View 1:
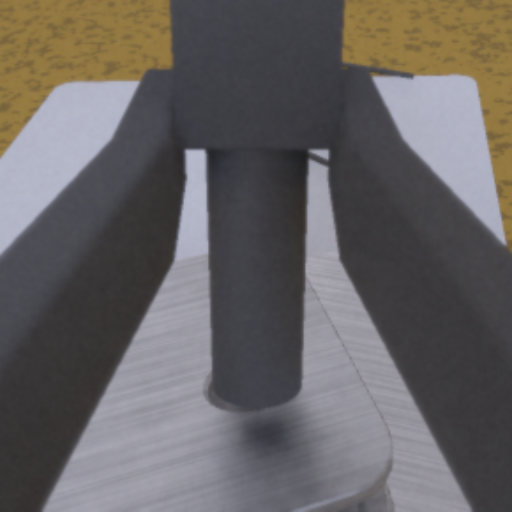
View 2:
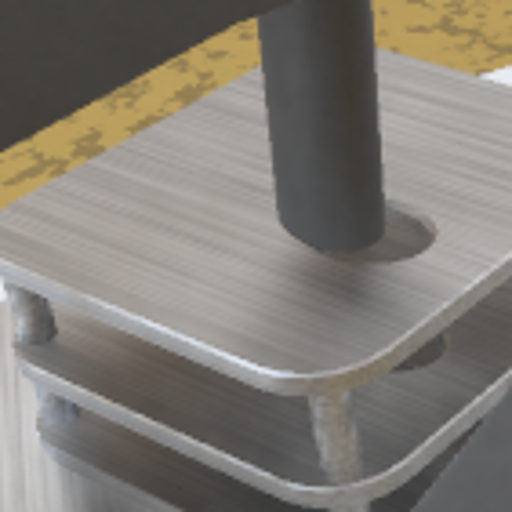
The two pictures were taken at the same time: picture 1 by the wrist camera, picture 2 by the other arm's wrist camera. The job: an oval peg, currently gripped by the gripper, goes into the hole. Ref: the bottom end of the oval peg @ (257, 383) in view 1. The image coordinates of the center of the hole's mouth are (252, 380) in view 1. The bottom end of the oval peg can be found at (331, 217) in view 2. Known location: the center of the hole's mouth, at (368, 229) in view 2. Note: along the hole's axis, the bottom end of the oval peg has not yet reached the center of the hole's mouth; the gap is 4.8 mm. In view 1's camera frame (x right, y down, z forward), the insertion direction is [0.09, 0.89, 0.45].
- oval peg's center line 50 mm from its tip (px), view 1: (257, 140)
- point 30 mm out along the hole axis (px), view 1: (236, 252)
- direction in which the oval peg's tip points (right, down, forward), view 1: [0.00, 0.90, 0.43]
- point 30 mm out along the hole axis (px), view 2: (335, 12)
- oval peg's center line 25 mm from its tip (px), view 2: (316, 37)
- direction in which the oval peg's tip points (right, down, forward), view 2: [-0.05, 0.80, 0.60]
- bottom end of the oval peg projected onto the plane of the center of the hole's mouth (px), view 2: (336, 249)
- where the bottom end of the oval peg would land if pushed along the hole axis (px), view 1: (259, 402)
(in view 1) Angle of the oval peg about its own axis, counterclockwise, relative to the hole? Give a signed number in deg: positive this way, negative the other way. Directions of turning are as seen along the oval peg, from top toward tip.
-16
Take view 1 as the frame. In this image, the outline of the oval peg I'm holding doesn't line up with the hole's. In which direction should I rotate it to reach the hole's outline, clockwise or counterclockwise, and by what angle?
Counterclockwise, 16°.
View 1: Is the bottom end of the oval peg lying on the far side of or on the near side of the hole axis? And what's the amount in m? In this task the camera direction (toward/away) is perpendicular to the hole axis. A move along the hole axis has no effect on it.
near side, 0.0056 m
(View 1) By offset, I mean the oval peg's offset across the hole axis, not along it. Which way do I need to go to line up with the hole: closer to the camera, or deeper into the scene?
Deeper into the scene.
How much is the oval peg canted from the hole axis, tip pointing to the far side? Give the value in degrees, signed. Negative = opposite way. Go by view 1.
-1
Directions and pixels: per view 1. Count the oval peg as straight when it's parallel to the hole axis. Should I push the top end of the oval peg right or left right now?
Left
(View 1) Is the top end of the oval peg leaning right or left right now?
Right
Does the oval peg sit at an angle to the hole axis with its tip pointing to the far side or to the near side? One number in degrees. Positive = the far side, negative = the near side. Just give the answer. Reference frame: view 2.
4
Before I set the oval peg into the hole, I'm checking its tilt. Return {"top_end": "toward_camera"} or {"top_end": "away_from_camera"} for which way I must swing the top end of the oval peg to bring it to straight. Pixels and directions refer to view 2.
{"top_end": "away_from_camera"}
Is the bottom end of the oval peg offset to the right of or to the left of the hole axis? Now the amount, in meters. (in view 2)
left, 0.0042 m
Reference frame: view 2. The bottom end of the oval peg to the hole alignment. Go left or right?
right
